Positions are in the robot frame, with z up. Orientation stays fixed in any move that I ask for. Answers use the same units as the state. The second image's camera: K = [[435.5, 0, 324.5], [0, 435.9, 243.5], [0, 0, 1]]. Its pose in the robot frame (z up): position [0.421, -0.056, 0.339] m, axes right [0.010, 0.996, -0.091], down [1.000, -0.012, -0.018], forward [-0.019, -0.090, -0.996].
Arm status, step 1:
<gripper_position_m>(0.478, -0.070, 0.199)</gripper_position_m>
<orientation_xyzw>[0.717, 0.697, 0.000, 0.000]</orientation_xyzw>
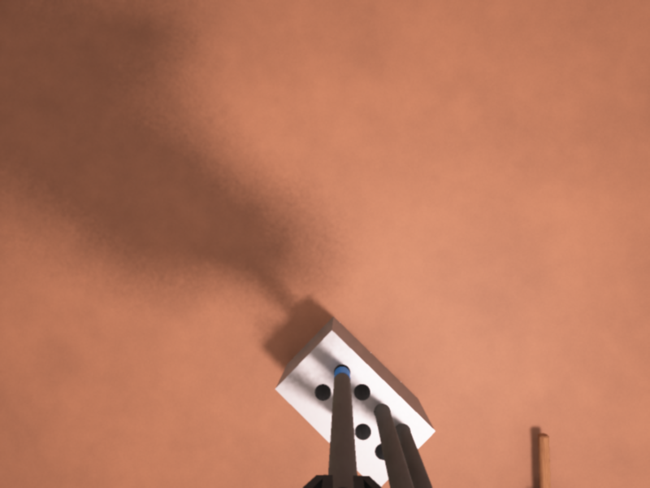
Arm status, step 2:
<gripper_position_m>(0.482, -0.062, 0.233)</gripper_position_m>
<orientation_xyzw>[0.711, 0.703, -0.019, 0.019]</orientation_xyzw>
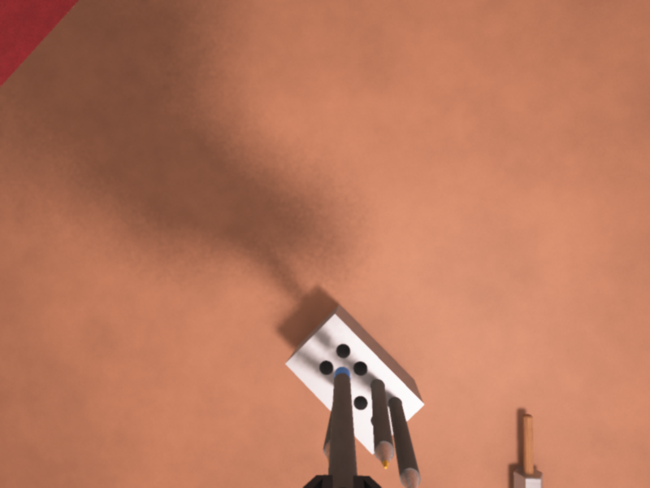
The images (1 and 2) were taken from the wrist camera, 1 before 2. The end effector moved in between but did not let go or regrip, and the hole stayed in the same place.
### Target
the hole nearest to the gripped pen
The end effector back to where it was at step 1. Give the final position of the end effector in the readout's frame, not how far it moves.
(0.478, -0.070, 0.199)
